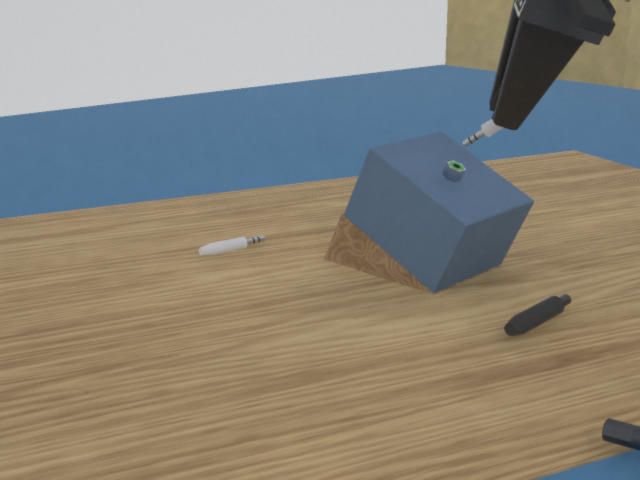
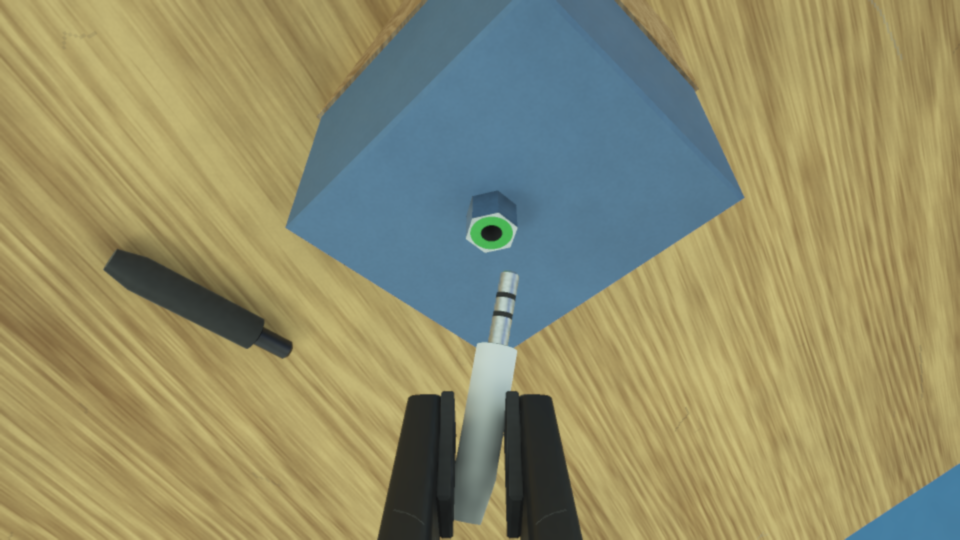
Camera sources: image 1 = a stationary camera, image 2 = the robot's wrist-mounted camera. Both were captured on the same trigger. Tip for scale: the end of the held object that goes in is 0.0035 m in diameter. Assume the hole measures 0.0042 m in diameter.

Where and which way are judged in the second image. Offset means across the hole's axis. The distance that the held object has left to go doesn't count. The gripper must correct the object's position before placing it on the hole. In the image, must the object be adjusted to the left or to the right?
To the left
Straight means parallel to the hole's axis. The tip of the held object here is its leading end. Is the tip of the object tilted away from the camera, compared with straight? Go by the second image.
No
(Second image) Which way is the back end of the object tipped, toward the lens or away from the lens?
Away from the lens
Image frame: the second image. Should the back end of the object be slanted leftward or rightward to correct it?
It should be slanted rightward.
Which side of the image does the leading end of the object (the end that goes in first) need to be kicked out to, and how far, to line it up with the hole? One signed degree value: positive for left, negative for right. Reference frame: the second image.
11°
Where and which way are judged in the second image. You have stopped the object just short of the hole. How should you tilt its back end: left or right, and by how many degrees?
Right, 11°
